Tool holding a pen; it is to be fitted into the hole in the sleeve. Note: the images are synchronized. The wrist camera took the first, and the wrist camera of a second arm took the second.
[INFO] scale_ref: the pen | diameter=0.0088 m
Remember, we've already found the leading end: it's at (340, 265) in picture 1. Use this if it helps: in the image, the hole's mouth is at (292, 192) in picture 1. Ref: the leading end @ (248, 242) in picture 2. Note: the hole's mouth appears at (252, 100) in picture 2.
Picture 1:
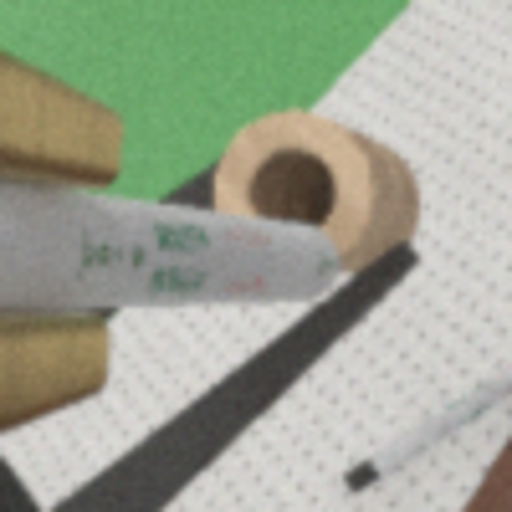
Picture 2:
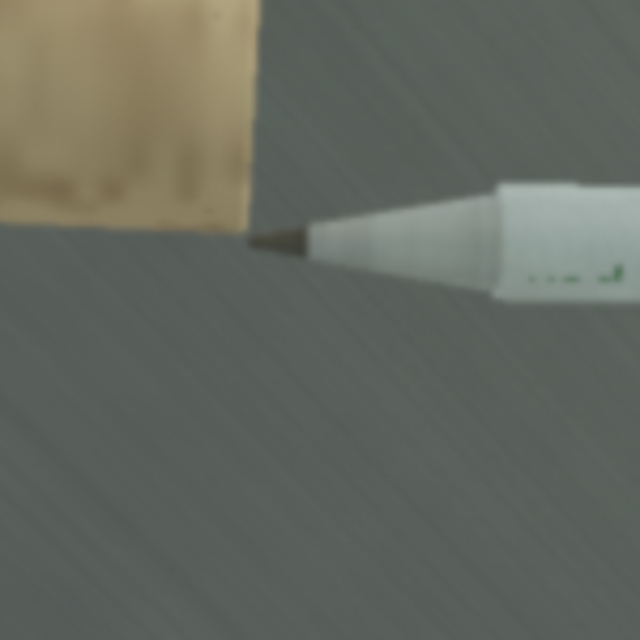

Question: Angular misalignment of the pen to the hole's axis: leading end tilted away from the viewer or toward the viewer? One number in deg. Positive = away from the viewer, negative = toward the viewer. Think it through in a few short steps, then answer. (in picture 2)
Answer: Leading end at (248, 242)
20 mm back along its center line: (504, 243)
If it were straight, that would be at (502, 253)
The difference has a component of 1.2 px toward the viewer
At about 1.95 px/mm, that's 1.2 / 1.95 = 0.6 mm
Its back end leans asin(0.6 / 20) = 2° that way, so its leading end points away from the viewer
Answer: +2
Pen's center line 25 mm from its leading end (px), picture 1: (288, 262)
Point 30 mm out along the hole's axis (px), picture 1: (234, 180)
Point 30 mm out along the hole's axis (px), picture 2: (635, 117)
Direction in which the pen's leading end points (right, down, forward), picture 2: [-1.00, -0.01, 0.05]
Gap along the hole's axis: 0.2 mm
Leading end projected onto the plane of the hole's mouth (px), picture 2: (246, 242)
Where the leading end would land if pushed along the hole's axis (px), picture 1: (341, 265)
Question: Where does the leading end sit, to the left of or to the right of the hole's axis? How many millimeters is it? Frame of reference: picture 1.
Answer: Right, 6.2 mm
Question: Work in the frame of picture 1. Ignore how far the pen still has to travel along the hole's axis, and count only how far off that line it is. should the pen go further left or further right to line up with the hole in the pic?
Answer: further left
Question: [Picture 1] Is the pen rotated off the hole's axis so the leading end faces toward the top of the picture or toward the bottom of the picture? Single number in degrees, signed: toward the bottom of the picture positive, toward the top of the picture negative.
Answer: +1
